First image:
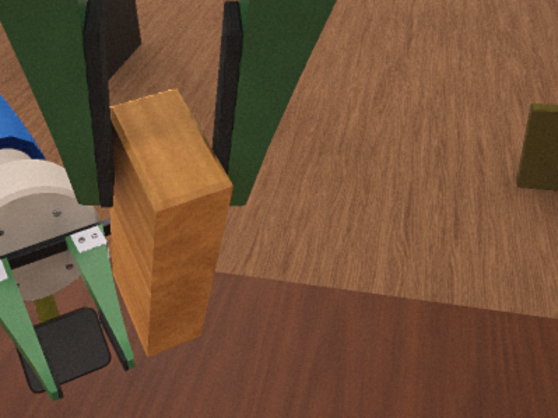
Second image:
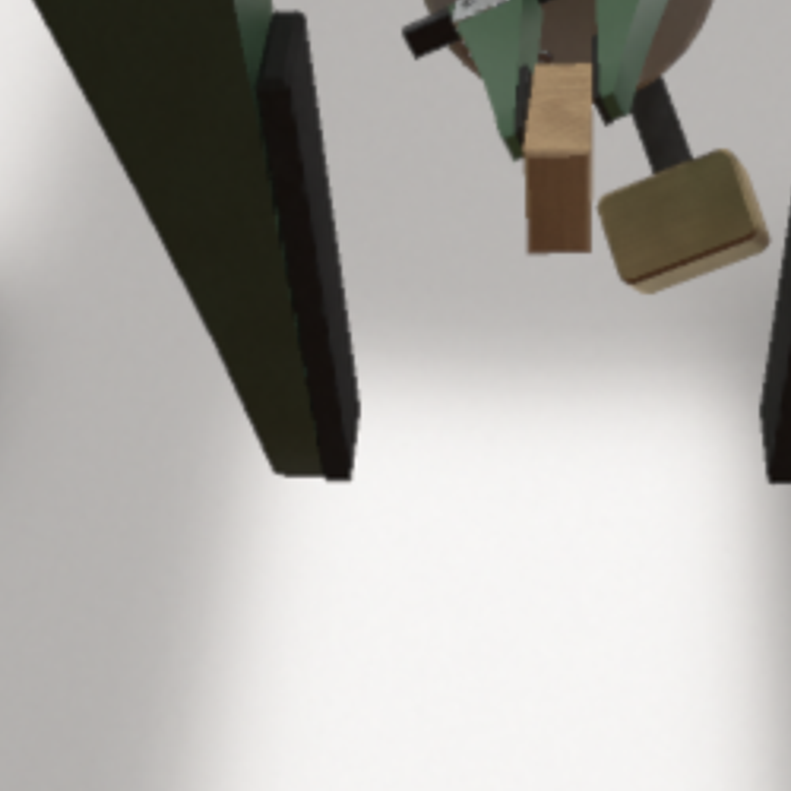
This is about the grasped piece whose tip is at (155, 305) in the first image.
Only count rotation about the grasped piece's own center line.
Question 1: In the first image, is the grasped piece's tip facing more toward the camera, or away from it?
Away
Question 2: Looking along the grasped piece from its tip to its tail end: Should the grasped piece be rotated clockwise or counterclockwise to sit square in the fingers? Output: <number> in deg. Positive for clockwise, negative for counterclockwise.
-23
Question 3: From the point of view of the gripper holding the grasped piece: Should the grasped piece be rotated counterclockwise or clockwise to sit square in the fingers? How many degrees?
23° clockwise
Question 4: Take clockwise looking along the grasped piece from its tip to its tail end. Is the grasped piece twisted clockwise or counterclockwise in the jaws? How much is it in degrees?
23° clockwise
